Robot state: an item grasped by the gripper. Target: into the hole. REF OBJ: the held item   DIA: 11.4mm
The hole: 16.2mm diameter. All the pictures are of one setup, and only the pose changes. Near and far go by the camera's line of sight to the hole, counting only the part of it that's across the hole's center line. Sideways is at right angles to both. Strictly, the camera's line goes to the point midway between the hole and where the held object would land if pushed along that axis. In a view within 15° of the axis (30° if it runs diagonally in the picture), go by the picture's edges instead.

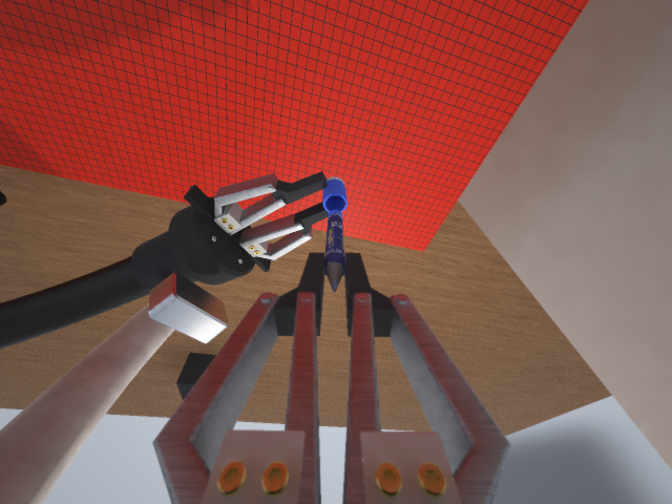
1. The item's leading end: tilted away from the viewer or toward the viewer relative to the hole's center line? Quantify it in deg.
17.6 degrees away

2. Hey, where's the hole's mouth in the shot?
(335, 204)

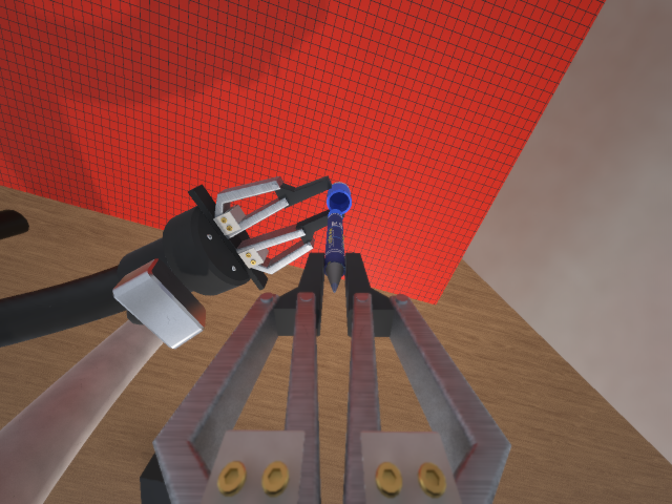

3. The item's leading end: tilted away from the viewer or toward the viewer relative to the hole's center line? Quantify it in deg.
0.3 degrees toward

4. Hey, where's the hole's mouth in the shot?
(339, 202)

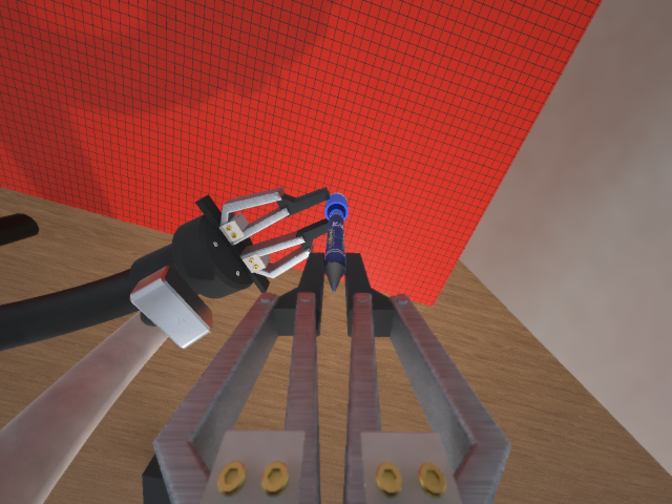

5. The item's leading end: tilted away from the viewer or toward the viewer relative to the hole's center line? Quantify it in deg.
0.2 degrees toward

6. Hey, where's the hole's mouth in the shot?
(336, 212)

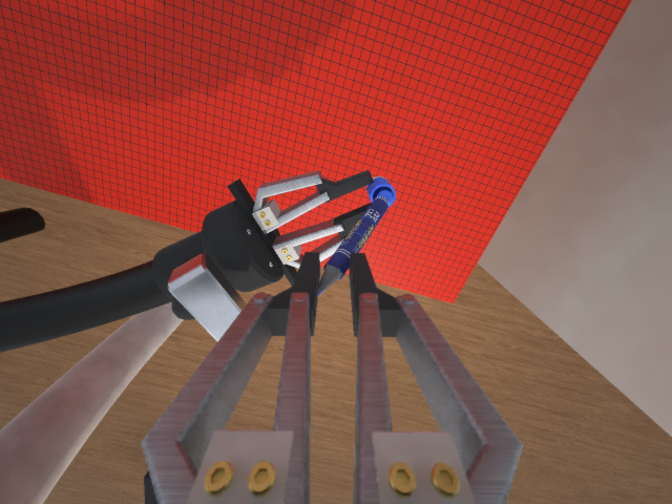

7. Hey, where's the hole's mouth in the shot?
(383, 196)

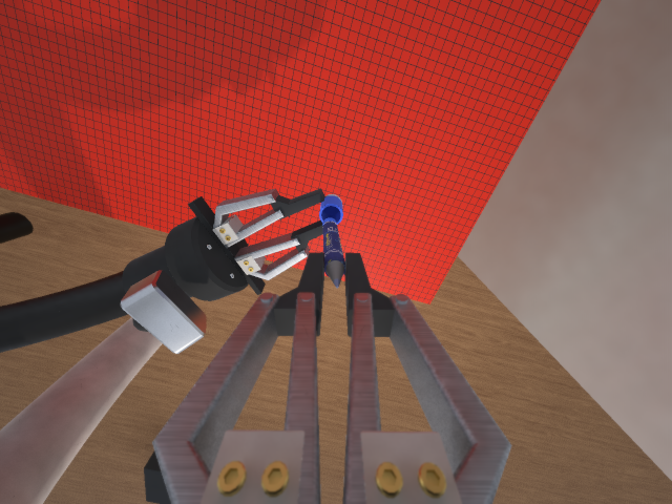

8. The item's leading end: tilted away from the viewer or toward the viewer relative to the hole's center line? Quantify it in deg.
6.9 degrees away

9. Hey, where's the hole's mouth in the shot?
(331, 215)

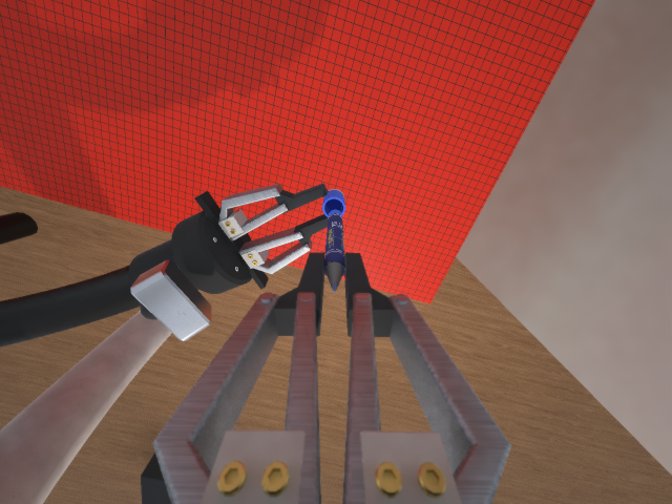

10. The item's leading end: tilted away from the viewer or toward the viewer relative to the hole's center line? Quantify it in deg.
0.0 degrees

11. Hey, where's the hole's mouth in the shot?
(333, 208)

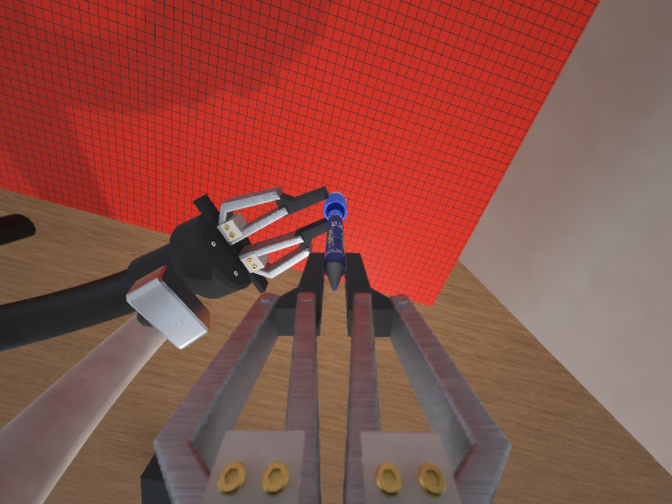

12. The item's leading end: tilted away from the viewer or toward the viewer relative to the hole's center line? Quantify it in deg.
0.0 degrees

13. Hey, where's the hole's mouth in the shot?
(335, 211)

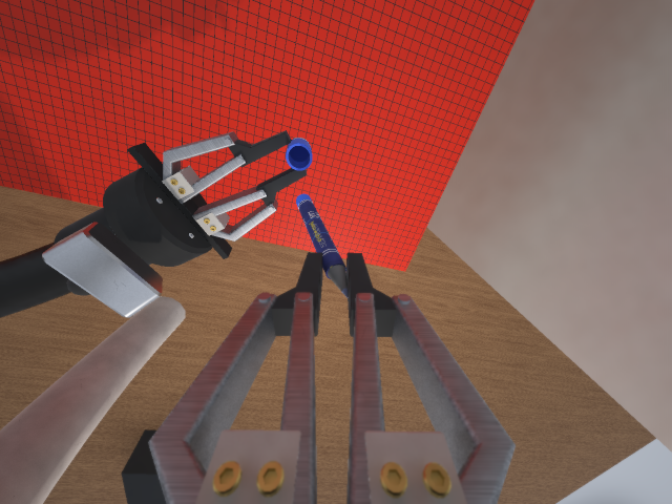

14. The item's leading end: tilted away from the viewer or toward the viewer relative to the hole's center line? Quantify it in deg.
6.6 degrees toward

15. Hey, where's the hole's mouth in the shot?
(299, 157)
